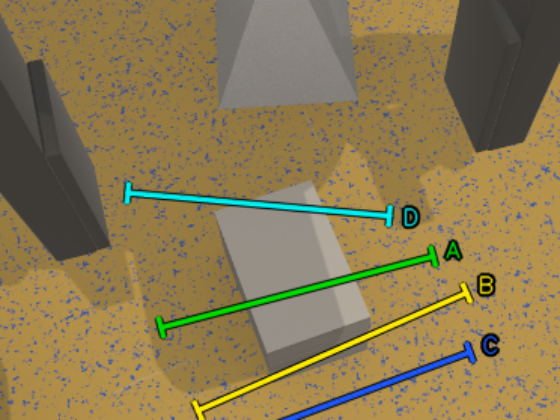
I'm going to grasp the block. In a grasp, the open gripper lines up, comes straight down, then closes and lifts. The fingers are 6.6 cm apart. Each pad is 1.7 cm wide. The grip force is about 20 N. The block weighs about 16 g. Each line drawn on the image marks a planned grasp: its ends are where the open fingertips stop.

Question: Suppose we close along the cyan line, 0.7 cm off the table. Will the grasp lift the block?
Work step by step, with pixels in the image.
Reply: Open fingertips: (127, 192) and (389, 216)
Way in: clear.
The fingers overlap it by 1.3 cm from their tips.
They meet a corner or a slope.
That's too steep for friction to hold.
Answer: No.
